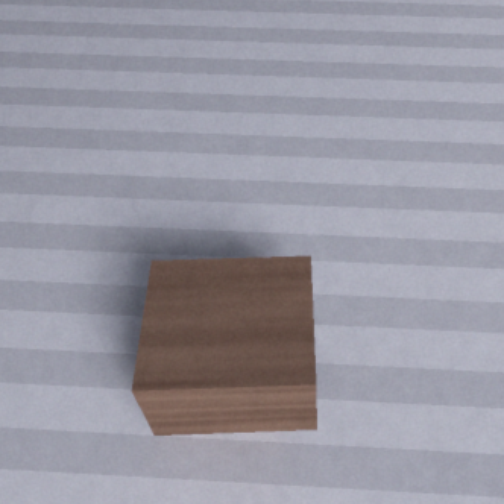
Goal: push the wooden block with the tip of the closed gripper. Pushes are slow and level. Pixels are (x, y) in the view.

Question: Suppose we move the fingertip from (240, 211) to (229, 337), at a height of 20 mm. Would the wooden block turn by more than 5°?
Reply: No
